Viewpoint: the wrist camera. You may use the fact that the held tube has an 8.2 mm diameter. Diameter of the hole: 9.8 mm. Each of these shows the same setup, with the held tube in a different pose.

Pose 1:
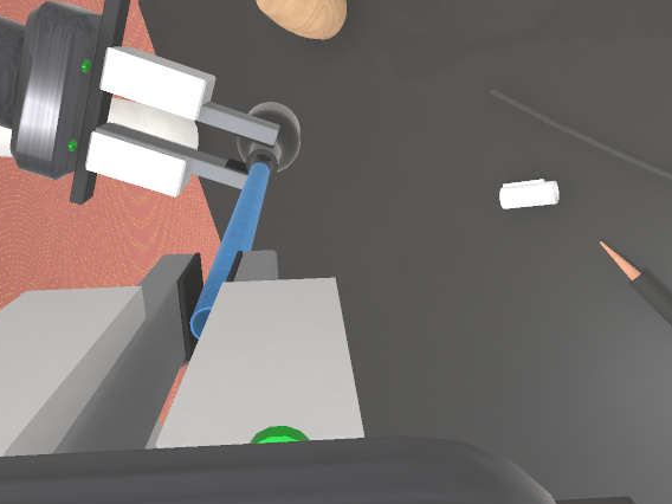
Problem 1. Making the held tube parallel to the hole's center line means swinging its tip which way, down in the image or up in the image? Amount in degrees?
0°

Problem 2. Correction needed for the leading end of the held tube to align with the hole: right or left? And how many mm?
0 mm
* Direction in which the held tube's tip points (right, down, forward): [-0.03, -0.37, 0.93]

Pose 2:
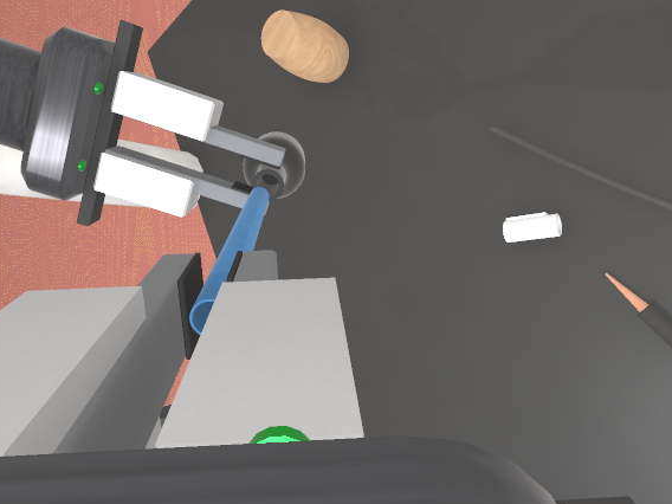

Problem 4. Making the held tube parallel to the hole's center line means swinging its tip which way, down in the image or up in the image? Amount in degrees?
0°

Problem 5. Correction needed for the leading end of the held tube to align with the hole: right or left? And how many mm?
Right, 3 mm
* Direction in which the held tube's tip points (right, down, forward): [-0.04, -0.28, 0.96]

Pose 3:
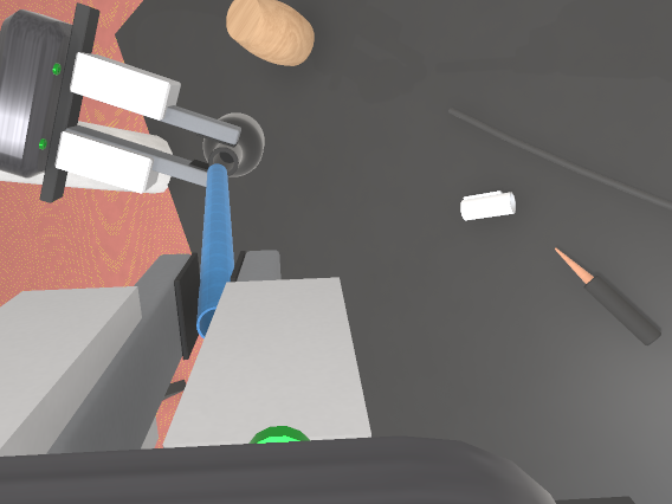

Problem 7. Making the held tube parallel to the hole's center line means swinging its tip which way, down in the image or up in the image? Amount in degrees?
Down, 4°

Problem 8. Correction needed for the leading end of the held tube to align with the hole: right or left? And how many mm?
0 mm
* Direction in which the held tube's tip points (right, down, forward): [-0.18, -0.36, 0.91]

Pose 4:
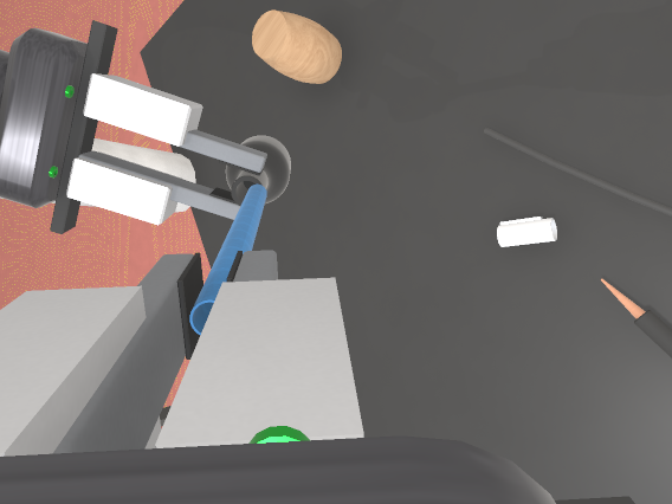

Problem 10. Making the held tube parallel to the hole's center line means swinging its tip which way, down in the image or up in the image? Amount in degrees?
Down, 1°

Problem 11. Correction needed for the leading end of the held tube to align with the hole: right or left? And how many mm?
Left, 4 mm
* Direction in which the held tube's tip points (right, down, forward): [-0.05, -0.29, 0.96]

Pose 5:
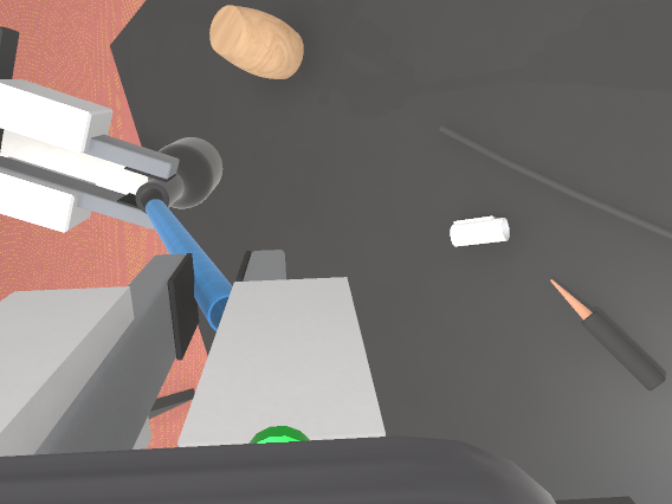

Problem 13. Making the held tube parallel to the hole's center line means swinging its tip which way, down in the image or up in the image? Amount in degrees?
Up, 3°

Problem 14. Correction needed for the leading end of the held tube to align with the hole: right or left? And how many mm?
Left, 3 mm
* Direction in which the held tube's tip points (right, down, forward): [-0.39, -0.23, 0.89]
